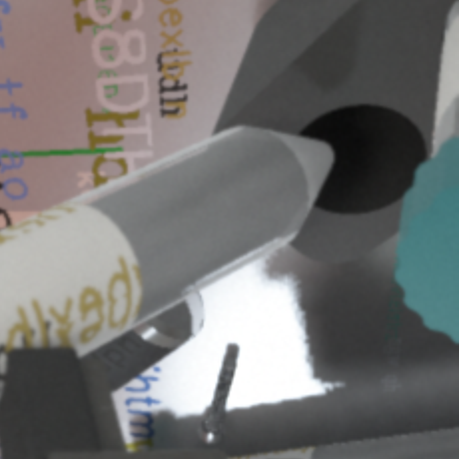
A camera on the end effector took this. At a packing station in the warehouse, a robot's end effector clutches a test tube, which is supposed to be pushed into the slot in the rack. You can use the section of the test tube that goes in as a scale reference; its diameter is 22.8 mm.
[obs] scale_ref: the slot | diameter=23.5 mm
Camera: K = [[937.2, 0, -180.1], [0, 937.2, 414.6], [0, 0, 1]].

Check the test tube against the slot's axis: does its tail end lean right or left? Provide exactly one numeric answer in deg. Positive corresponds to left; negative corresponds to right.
28
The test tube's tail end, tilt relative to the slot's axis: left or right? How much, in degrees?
28 degrees left
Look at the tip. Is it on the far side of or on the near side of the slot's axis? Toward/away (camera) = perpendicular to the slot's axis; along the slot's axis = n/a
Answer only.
Near side
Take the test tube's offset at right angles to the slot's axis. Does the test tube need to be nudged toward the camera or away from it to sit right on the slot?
Away from it
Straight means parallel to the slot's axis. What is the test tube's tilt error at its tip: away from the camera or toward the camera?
The tip is off by 7° away from the camera.
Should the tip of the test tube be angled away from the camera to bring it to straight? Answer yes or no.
no
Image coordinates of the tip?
[318, 156]
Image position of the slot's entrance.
[354, 161]
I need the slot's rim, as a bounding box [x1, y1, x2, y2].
[287, 104, 426, 214]
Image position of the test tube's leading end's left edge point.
[304, 152]
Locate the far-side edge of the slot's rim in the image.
[341, 214]
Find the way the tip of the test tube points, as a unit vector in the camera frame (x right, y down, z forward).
[0.82, -0.41, 0.40]
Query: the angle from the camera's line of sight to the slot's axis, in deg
29
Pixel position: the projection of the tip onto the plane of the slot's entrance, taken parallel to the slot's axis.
[325, 130]
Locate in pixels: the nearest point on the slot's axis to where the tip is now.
[349, 188]
